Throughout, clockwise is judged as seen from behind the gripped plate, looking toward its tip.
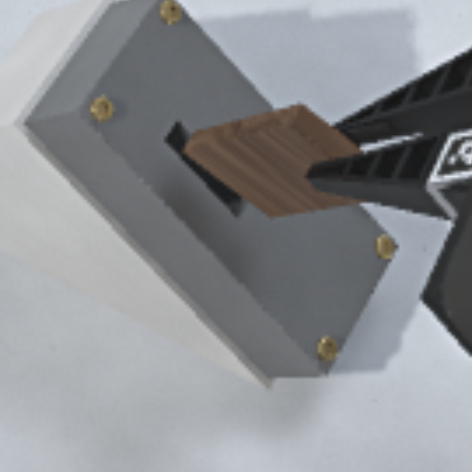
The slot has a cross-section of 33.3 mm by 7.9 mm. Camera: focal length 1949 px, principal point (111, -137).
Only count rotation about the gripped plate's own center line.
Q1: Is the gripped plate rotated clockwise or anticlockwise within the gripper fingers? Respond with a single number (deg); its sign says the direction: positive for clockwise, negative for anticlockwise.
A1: -5
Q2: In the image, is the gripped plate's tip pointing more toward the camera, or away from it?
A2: Away
